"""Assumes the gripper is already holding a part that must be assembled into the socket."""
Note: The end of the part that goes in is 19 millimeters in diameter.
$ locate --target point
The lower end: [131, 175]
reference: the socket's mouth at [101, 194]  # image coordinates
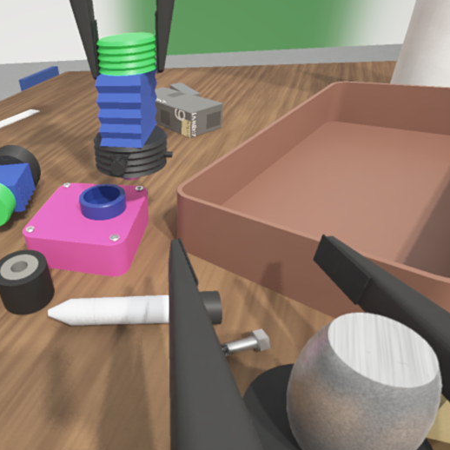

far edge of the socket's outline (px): [101, 185]
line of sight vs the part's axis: 63.7°
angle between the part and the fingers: 2.6°
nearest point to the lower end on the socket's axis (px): [99, 181]
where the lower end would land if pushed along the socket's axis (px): [132, 188]
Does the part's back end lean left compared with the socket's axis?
no
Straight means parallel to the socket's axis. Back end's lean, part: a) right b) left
a
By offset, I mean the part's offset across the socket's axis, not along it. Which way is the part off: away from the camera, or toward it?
away
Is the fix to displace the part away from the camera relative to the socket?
No
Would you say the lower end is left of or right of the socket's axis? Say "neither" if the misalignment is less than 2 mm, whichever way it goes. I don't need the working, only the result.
right
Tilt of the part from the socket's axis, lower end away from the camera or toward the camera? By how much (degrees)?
away, 0.6°
